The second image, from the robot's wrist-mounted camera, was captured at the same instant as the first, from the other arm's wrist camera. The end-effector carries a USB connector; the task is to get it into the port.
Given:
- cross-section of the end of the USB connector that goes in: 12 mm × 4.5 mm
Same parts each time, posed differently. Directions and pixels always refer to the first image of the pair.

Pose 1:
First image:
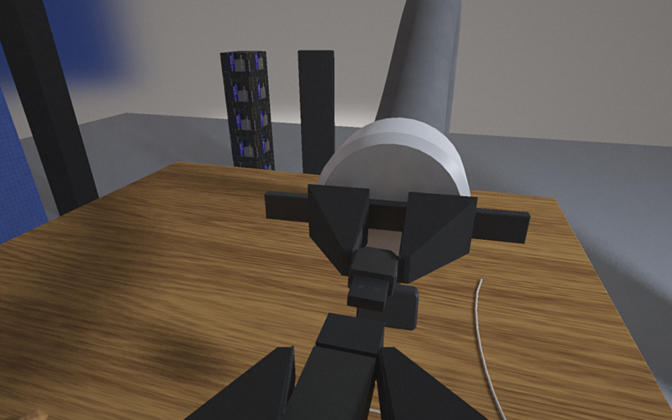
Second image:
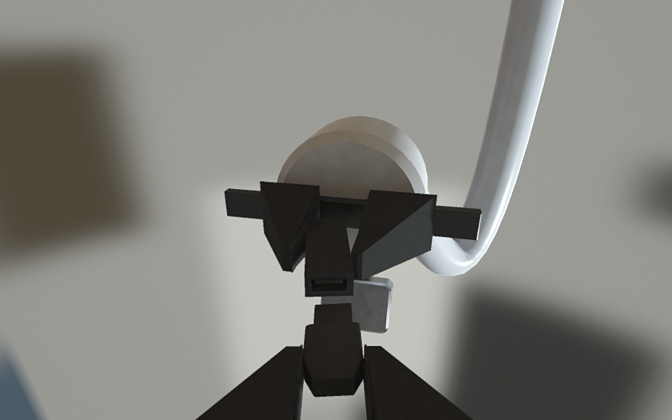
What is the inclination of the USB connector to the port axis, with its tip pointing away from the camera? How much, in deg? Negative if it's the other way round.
-1
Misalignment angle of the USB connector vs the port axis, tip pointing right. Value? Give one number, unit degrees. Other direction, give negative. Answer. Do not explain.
+2
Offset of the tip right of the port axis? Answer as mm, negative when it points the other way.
+0.3
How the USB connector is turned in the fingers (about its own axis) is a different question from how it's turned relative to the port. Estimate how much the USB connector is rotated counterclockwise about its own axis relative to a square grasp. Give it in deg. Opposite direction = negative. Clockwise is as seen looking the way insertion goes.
+3
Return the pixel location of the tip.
[365, 303]
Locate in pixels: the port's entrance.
[356, 329]
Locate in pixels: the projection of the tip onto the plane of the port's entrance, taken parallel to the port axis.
[359, 321]

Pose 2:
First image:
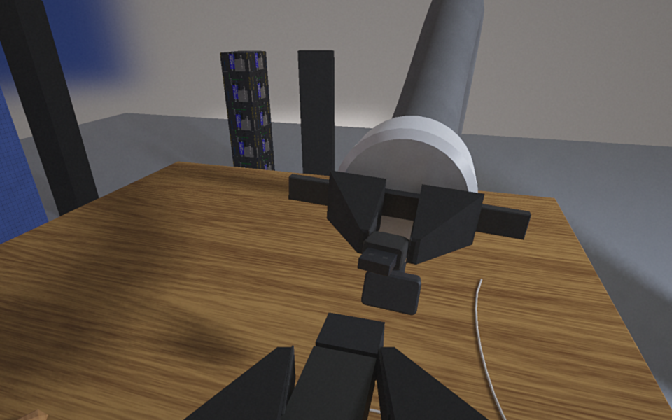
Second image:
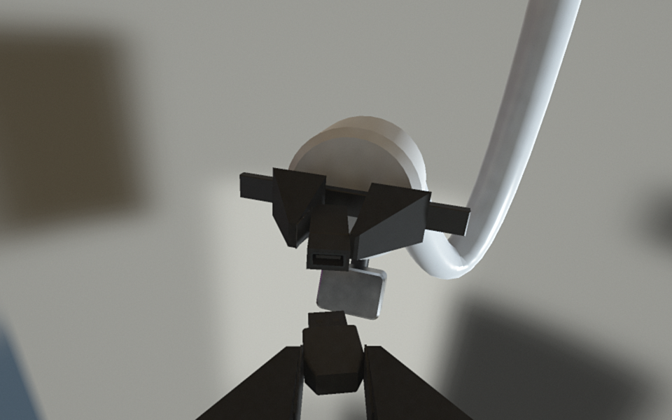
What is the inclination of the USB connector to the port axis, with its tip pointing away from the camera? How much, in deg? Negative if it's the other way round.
-7
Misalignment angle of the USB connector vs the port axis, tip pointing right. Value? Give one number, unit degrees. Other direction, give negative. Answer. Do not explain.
-7
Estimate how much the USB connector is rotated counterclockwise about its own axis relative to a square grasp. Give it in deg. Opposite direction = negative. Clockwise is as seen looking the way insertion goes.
0
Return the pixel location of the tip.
[373, 267]
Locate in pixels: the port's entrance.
[356, 329]
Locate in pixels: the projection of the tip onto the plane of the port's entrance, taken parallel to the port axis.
[356, 317]

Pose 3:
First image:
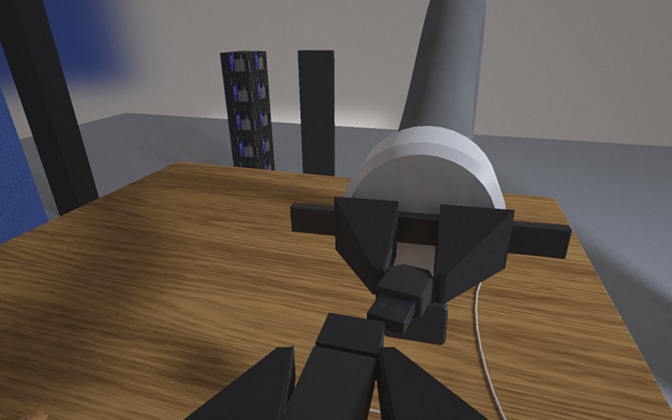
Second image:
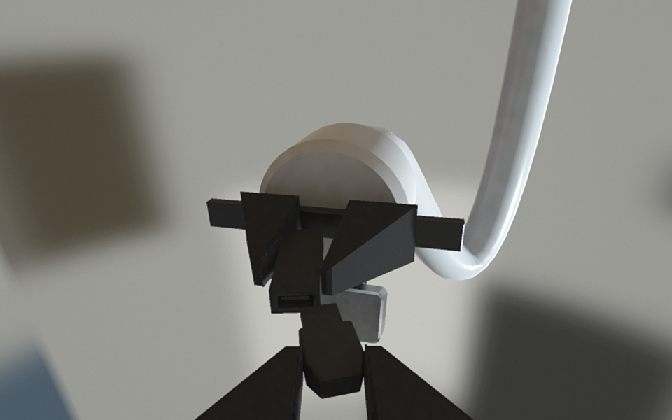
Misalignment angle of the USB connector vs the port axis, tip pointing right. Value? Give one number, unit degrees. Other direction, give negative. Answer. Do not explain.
-12
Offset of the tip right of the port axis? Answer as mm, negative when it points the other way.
+7.7
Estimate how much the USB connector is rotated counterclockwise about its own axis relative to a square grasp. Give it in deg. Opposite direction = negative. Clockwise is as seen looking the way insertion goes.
0
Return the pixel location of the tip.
[384, 323]
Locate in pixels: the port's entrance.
[356, 329]
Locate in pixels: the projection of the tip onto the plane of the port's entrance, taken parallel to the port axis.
[382, 332]

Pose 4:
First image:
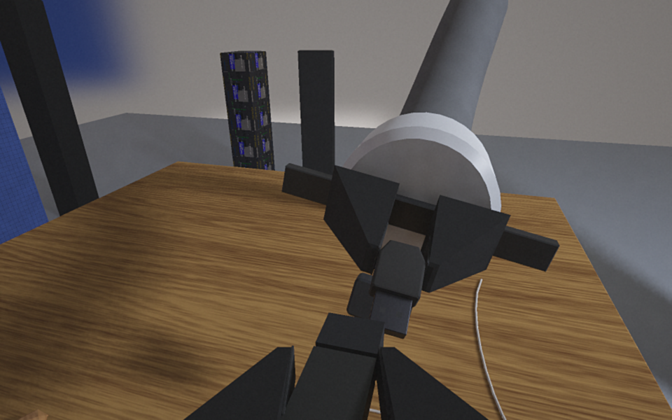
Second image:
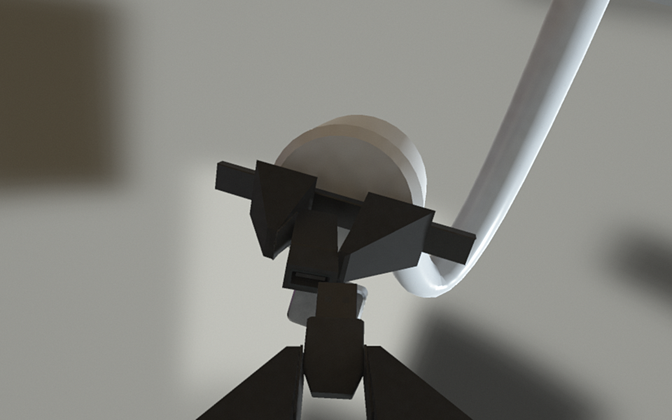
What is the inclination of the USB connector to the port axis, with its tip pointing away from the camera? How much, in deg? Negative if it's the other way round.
+29
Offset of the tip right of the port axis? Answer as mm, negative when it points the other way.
+8.9
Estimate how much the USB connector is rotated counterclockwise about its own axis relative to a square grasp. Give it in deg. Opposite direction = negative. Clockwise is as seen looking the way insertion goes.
+1
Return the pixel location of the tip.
[386, 331]
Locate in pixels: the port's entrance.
[356, 329]
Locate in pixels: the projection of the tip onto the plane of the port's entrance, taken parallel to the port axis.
[383, 344]

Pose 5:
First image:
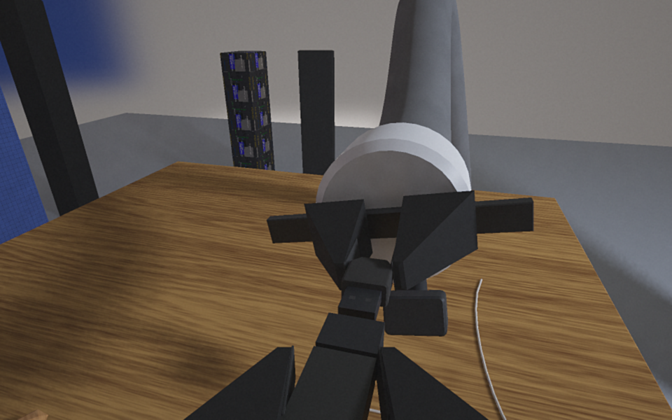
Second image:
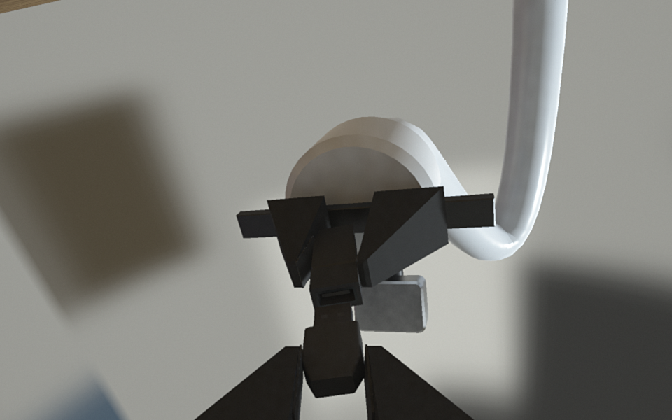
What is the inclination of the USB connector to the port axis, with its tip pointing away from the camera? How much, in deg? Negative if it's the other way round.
-1
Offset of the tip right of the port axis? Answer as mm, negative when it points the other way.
-1.3
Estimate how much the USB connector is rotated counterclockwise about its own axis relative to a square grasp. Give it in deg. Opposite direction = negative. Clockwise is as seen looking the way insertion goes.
+10
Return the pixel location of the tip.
[356, 315]
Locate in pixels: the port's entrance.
[356, 329]
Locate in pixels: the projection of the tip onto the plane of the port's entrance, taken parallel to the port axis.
[352, 326]
